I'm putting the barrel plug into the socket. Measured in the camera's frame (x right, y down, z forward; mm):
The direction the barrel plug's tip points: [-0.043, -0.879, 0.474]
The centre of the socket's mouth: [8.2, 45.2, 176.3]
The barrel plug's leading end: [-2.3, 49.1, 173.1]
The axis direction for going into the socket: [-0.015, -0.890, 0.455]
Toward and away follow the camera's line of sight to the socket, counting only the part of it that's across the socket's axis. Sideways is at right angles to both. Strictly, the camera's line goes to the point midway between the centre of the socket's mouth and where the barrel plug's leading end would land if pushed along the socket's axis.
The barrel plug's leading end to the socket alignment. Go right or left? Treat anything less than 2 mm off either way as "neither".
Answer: Right
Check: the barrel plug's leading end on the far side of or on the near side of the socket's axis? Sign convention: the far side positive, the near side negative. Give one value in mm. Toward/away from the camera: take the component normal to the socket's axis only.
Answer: -1.4
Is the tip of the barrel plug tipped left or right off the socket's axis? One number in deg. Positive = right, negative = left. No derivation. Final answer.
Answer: -1.6
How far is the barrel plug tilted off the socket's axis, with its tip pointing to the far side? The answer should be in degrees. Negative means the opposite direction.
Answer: 1.2
